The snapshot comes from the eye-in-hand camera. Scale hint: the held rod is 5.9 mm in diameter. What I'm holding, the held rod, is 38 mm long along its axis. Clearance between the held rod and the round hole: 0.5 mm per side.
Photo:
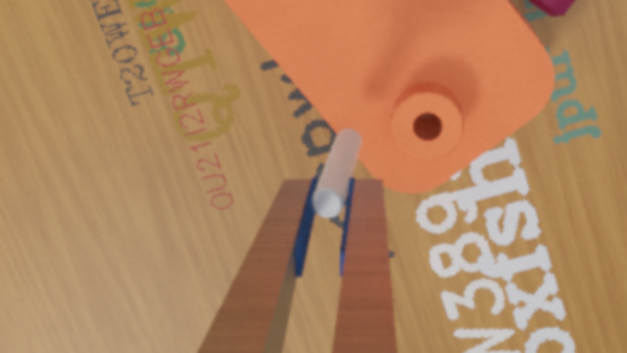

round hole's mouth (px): [427, 126]
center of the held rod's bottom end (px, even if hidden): [349, 140]
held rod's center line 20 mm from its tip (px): [338, 171]
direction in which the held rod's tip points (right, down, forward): [0.09, -0.26, 0.96]
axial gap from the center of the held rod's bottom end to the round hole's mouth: 2.7 mm
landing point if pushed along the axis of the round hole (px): [349, 136]
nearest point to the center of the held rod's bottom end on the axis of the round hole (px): [427, 130]
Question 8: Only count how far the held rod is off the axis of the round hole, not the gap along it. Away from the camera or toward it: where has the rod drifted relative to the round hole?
Away from it
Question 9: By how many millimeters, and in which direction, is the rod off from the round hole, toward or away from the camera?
3.8 mm away from the camera
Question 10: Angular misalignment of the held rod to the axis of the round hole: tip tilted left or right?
right
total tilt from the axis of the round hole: 3°
